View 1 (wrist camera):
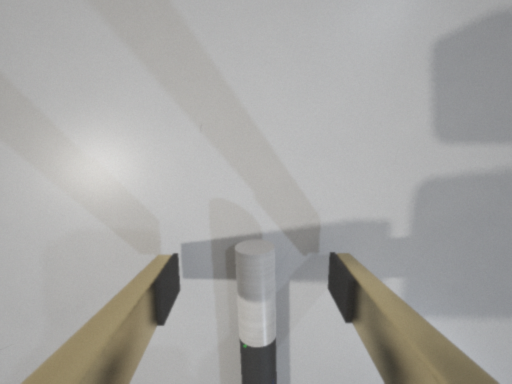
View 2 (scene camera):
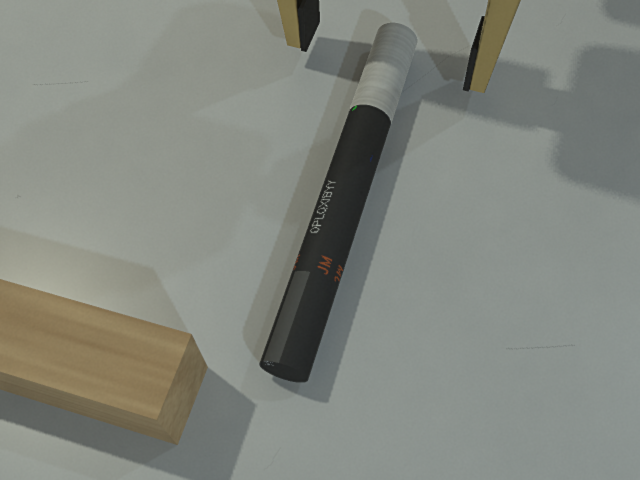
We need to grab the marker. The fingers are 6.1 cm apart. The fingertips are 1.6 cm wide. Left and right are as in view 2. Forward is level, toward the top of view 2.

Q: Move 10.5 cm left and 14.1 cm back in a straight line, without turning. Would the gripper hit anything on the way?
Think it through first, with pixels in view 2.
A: Path of the gripper's tip: (389, 55) to (58, 428)
Height above the table: 0.9 cm to 0.9 cm
After 6.6 cm, a finger hits the marker at (359, 215).
Answer: Yes.
